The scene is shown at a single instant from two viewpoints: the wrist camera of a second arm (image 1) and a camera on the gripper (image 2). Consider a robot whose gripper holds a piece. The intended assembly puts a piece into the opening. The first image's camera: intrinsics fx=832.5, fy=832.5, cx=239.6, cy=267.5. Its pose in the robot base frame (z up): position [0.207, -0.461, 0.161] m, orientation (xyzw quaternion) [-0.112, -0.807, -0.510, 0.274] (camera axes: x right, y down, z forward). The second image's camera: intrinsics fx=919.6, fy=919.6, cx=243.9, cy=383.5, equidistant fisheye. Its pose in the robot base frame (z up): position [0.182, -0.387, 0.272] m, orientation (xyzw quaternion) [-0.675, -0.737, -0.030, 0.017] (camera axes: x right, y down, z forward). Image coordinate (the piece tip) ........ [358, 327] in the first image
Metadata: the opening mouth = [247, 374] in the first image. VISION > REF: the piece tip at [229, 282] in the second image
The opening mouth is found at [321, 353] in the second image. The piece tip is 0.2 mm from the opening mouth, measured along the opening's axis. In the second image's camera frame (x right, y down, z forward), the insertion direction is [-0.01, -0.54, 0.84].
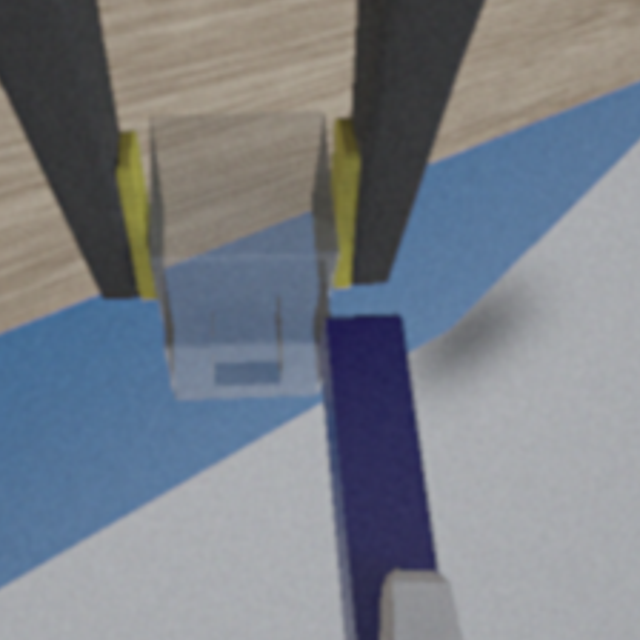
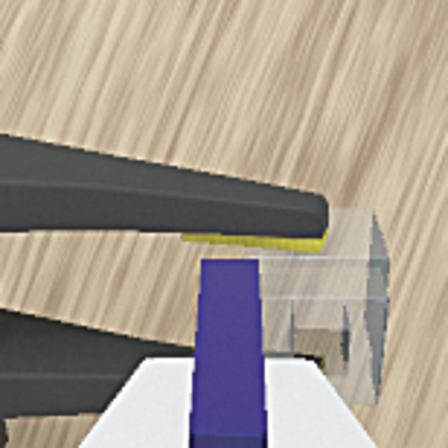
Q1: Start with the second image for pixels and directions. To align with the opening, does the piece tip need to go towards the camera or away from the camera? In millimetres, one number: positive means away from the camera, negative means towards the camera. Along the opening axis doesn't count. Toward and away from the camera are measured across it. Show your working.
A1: The second image: leading end at [229, 282], opening at [321, 353]
The first image: leading end at [358, 327], opening at [247, 374]
Let g be the gap along the axis, d the offset away from the second image's camera, and s the offset to the right in the second image
s ≈ -12.3 mm
In the second image it looks -11.8 mm out along the axis: 0.52 g + 0.85 d + 0.07 s = -11.8
In the first image it looks -4.3 mm out along the axis: 0.94 g + 0.03 d + 0.33 s = -4.3
Solving: g = 0.2 mm, d = -13.0 mm
Answer: 13.0
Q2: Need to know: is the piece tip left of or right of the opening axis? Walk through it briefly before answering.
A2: Leading end at [229, 282], opening at [321, 353]
Gap along the axis ≈ 0.2 mm
Pushed straight in, it lands at [229, 282]
Its miss has a component of 85.5 px left
Scale that way ≈ 6.97 px/mm
Offset = 85.5 / 6.97 = 12.3 mm
Answer: left
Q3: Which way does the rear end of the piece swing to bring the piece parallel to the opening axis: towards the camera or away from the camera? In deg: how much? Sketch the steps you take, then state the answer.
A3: Leading end at [229, 282]
30 mm back along its center line: [228, 402]
If it were straight, that would be at [228, 402]
The difference has a component of 0.0 px towards the camera
At about 7.43 px/mm, that's 0.0 / 7.43 = 0.0 mm
Its rear end leans asin(0.0 / 30) = 0° that way
Answer: 0°
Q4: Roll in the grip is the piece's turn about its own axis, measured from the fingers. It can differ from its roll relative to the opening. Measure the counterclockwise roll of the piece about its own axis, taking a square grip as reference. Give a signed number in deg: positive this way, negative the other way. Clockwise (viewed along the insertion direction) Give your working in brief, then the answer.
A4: Across its leading end, its midline runs from [205, 282] to [254, 283]
Square in the fingers, that would run from [205, 282] to [254, 283]
So it's rolled about 0°
Answer: 0
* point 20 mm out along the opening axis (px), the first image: [256, 548]
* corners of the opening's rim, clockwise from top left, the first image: [212, 363], [283, 360], [280, 384], [214, 386]
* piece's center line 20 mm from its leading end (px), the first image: [380, 522]
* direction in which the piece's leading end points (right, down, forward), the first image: [-0.04, -0.89, 0.45]
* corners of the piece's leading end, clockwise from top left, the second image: [205, 260], [254, 260], [253, 304], [205, 304]
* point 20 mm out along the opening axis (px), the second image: [333, 433]
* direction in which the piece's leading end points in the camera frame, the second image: [-0.01, -0.54, 0.84]
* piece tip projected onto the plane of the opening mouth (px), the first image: [358, 326]
